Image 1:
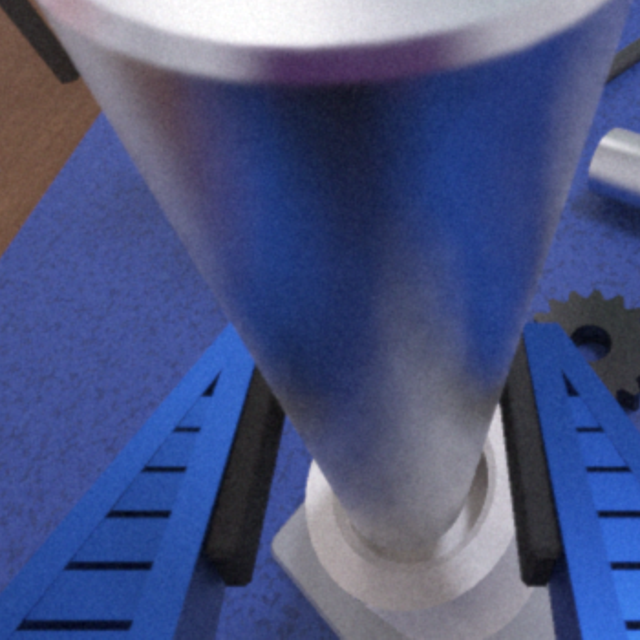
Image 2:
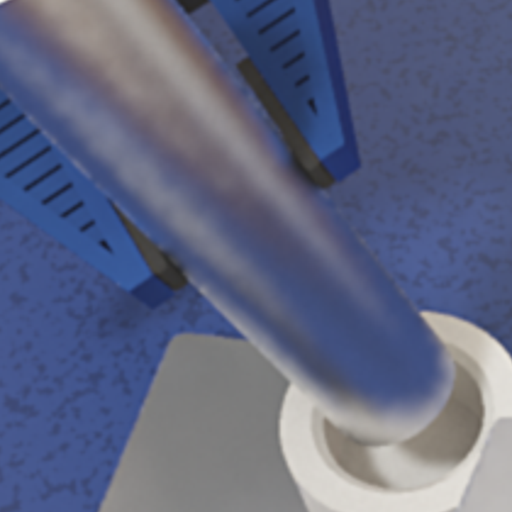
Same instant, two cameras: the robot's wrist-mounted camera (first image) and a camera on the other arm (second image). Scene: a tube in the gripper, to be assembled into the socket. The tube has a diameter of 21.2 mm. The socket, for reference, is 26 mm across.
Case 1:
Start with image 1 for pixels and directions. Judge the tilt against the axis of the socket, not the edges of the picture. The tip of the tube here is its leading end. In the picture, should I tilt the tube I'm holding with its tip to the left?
No

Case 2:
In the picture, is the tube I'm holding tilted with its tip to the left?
Yes

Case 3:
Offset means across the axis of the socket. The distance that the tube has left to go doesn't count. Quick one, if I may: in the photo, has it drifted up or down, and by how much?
Down, 1.9 mm

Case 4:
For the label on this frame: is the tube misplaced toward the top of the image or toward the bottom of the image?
Bottom

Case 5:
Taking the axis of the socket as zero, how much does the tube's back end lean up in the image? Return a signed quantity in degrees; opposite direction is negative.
-9

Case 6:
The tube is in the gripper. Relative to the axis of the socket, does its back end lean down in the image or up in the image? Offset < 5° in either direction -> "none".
Down
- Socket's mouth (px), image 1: [412, 474]
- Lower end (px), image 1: [404, 475]
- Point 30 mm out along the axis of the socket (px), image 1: [354, 389]
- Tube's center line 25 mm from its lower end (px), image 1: [399, 432]
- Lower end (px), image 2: [393, 387]
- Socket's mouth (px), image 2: [402, 411]
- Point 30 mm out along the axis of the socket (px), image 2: [372, 303]
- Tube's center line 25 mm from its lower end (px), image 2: [315, 299]
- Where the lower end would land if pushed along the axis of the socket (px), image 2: [397, 402]
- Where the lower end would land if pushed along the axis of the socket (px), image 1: [411, 486]
